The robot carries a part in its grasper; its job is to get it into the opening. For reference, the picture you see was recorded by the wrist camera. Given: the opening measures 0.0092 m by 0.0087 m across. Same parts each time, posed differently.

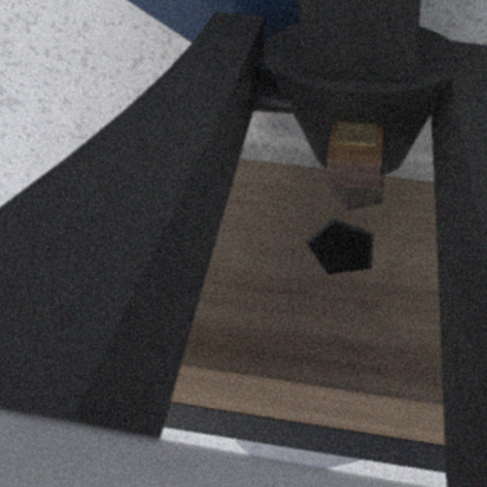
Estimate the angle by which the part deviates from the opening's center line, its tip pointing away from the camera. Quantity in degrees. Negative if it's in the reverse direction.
4

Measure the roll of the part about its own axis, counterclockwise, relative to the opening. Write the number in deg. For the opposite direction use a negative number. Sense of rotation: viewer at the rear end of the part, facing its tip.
0

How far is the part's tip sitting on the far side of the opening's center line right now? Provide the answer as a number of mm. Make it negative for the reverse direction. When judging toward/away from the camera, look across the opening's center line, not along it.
3.2

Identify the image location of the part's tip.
x=358, y=188

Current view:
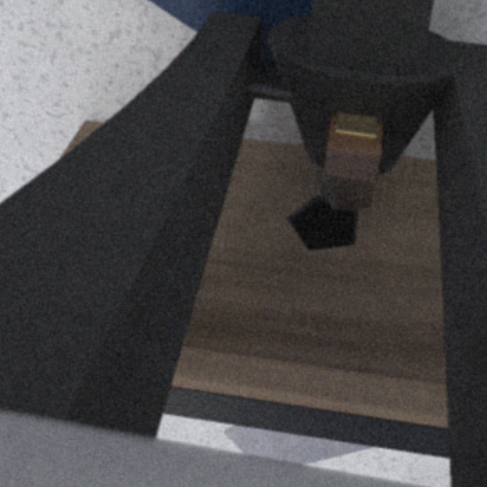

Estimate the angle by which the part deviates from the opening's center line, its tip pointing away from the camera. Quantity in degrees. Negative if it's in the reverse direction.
-1

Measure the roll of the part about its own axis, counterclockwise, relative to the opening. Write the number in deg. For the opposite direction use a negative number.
0

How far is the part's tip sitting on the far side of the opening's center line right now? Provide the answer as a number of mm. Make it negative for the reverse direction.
3.2

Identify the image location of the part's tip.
x=346, y=191

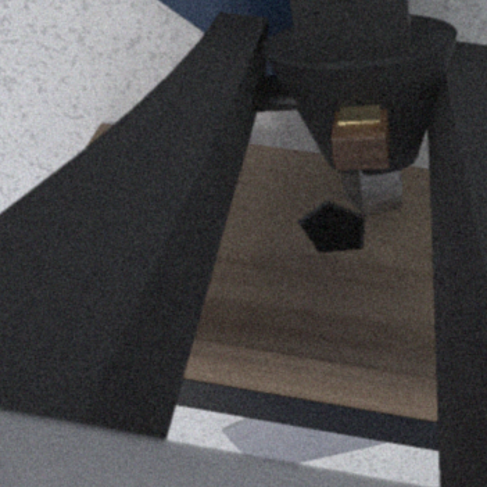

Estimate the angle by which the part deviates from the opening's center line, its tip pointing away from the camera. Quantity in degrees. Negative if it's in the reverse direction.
-5

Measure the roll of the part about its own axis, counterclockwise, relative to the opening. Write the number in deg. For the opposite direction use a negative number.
0

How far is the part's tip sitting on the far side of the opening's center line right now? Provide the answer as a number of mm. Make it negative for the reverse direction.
-1.0

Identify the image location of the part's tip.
x=376, y=197

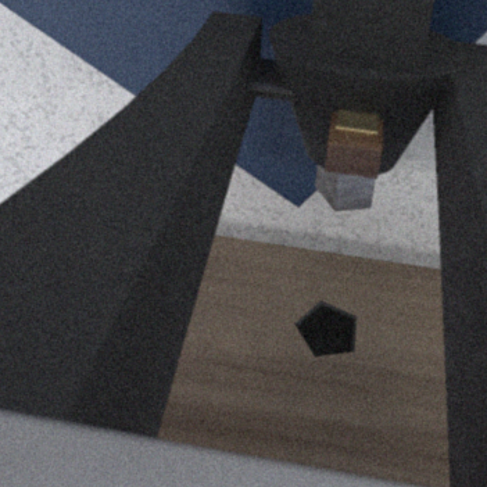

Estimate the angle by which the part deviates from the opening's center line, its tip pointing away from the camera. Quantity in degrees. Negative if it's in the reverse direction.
0

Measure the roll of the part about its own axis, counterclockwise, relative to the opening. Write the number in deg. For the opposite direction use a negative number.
0

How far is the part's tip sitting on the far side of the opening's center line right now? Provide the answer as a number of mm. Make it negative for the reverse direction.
-0.3

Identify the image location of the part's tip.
x=346, y=192

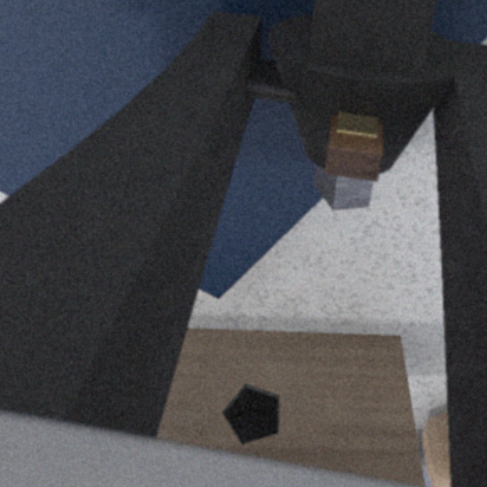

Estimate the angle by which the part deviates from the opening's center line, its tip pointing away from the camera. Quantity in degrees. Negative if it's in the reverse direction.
0

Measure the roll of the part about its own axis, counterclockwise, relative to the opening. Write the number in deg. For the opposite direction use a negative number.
-7

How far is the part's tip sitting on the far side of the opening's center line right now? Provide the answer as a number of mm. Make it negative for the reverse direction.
2.4

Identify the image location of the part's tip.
x=344, y=191

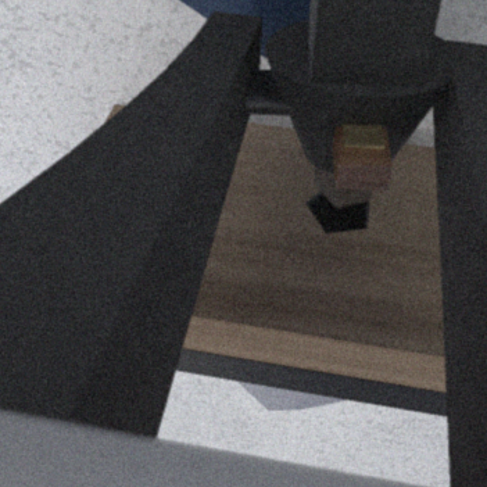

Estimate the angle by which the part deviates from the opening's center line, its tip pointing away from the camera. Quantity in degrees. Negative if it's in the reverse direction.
1

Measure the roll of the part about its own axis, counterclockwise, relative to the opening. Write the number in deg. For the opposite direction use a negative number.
8

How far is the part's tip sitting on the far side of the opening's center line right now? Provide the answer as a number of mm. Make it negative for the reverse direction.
-2.2

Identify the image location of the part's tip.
x=344, y=186

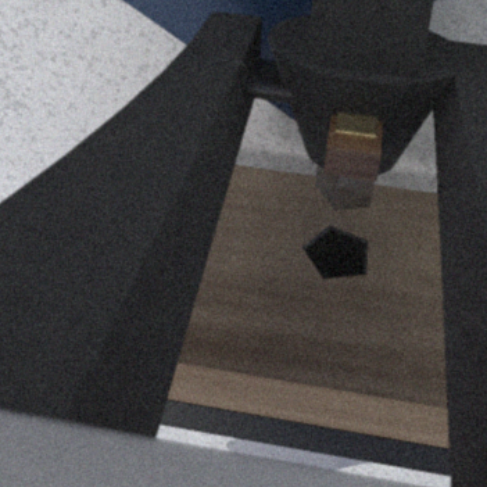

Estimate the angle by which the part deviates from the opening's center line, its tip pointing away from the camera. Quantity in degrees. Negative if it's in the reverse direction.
0

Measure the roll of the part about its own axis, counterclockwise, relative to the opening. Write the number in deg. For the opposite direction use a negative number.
0

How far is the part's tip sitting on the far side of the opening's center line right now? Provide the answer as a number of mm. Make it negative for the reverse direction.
0.0

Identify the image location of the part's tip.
x=346, y=191

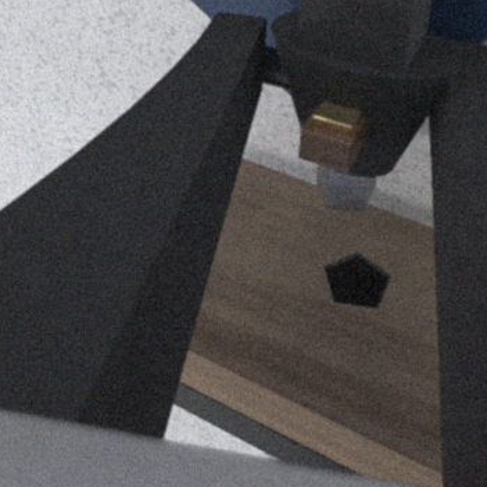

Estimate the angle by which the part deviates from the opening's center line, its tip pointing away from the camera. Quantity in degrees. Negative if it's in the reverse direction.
-3

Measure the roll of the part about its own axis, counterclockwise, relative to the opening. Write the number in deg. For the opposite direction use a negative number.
2

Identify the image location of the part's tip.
x=345, y=193
